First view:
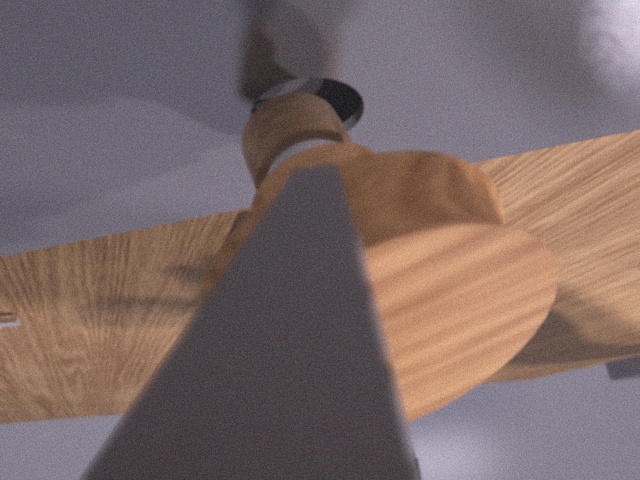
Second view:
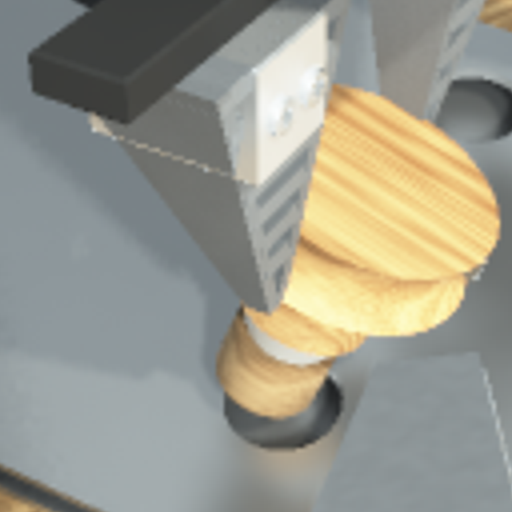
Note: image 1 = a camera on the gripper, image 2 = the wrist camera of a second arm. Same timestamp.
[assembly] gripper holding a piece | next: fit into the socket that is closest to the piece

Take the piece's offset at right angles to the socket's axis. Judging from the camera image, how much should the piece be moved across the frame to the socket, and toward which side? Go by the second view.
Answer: 3.1 mm toward the right
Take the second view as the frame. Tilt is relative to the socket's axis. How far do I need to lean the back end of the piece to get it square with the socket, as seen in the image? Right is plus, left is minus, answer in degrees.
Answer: -23.3°
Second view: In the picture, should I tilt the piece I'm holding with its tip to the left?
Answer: No
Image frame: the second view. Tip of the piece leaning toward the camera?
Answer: Yes
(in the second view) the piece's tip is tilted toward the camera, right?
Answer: yes
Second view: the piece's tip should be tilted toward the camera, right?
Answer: no
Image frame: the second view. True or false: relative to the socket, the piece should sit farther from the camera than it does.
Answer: False
